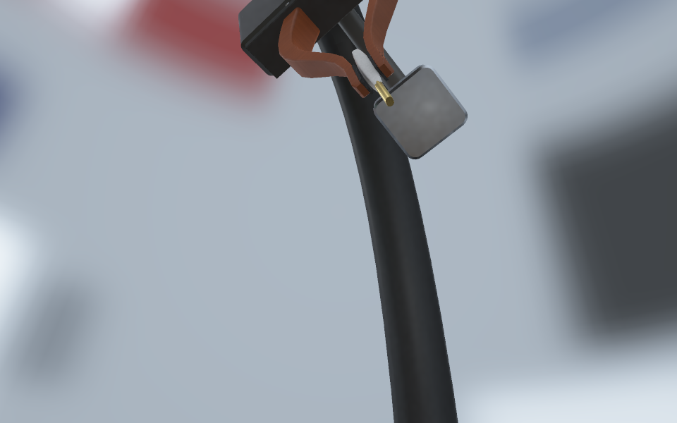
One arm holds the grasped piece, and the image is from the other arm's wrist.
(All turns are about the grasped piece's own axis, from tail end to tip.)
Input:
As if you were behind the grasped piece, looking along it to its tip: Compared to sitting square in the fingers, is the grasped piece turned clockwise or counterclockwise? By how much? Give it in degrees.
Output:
counterclockwise, 17°
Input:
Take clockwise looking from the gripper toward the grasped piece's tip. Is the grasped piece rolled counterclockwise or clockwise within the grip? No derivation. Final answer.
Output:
counterclockwise
